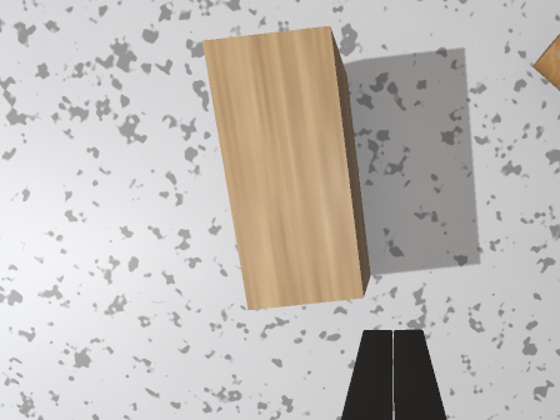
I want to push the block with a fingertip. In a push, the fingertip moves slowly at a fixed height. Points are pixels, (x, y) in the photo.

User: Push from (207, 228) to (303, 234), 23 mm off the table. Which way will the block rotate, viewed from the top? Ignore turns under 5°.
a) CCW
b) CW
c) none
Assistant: a
